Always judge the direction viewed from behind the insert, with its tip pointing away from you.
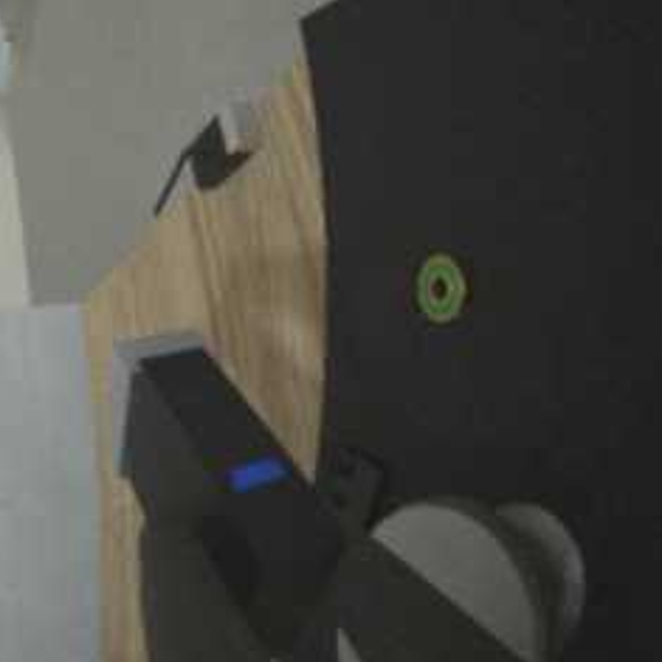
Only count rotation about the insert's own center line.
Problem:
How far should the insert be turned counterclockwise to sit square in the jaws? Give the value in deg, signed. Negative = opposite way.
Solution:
-8
